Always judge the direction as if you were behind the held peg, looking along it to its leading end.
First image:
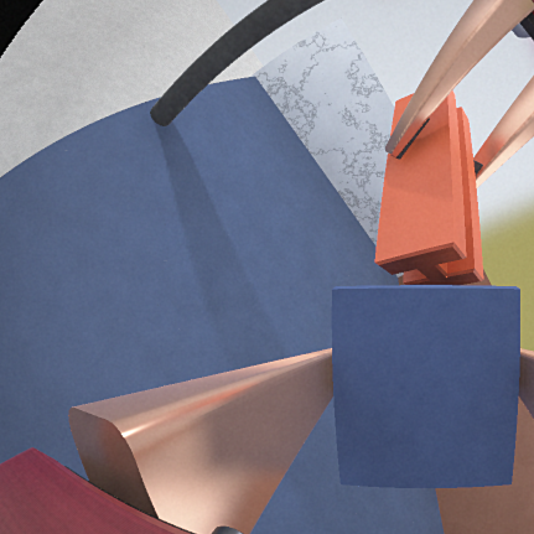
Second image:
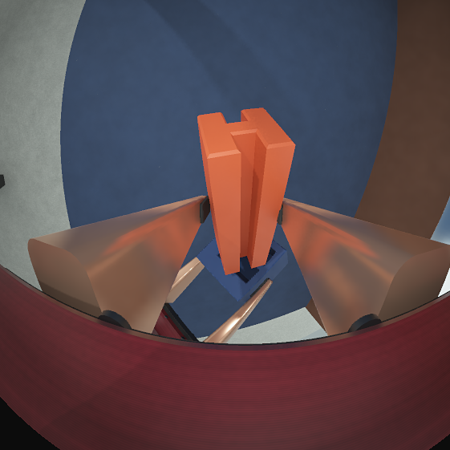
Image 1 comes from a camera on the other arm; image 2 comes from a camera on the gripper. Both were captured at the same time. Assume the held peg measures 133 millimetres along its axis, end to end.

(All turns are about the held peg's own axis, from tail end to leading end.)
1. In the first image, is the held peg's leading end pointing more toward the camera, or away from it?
Toward
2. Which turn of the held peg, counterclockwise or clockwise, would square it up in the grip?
Clockwise
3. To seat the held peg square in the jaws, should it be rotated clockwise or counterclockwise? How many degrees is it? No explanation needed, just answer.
Clockwise, 17°
